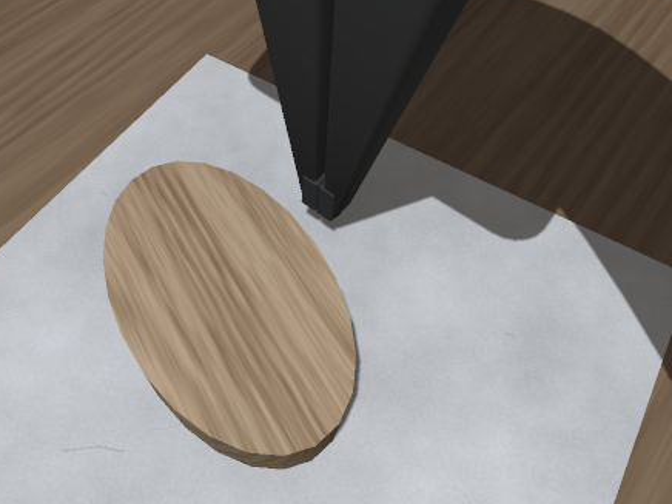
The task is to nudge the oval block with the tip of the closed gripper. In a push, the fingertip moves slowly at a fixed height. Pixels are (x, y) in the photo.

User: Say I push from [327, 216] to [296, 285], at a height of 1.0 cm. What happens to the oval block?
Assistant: It slides, and turns clockwise by about 10° (seen from above).
